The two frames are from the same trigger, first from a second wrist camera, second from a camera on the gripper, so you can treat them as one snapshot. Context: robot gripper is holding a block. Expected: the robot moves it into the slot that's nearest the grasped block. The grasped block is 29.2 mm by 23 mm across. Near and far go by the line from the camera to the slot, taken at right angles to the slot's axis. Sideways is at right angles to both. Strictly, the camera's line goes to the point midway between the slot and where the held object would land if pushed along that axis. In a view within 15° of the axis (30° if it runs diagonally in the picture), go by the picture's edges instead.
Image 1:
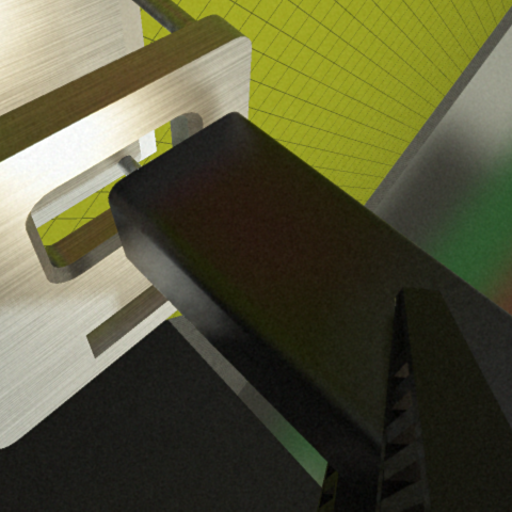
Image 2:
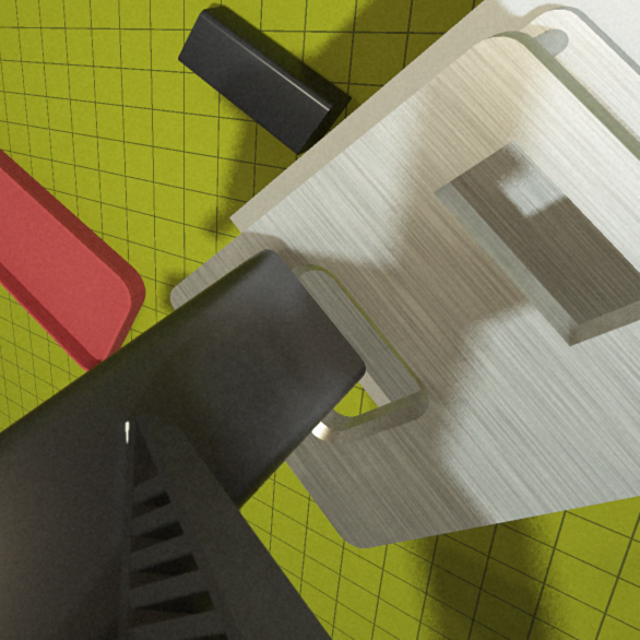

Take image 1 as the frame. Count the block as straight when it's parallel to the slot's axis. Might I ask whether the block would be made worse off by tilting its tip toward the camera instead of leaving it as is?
No
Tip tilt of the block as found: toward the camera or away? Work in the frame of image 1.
As found, the tip is tilted 6° away from the camera.
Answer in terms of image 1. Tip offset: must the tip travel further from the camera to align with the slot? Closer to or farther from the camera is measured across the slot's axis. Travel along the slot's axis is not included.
No
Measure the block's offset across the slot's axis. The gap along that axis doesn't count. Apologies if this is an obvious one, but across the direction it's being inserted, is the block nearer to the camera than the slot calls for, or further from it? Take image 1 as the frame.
further
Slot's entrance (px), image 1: (128,197)
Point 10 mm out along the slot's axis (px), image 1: (161,232)
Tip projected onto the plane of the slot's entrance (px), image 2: (292,318)
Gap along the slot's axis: 4.3 mm
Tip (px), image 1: (184,184)
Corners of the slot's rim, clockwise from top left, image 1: (32,209), (193,113), (197,188), (61,281)
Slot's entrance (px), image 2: (321,357)
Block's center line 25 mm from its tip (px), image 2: (204,394)
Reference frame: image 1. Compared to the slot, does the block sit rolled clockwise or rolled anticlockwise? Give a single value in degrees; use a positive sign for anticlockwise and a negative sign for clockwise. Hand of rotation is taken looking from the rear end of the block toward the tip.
0
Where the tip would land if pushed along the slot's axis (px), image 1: (170,170)
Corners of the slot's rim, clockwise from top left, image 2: (235,319), (315,266), (426,403), (326,440)
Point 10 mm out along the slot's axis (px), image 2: (298,381)
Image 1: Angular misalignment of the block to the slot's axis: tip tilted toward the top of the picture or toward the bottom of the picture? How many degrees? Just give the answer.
2 degrees down
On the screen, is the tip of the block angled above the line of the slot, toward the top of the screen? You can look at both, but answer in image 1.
No
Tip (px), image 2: (282,327)
